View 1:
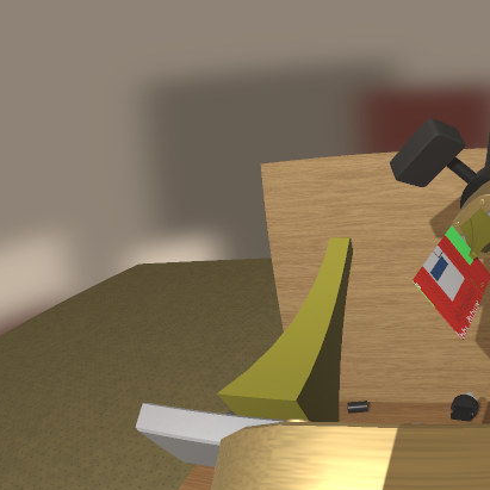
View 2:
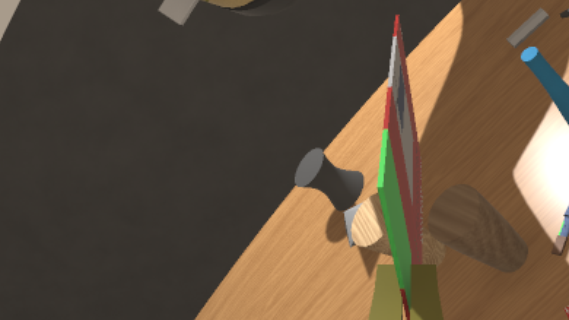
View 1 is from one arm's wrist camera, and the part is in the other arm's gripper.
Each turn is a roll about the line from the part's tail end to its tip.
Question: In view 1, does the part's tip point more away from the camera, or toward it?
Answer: toward
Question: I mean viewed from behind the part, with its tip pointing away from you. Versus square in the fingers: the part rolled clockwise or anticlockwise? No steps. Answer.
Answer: anticlockwise
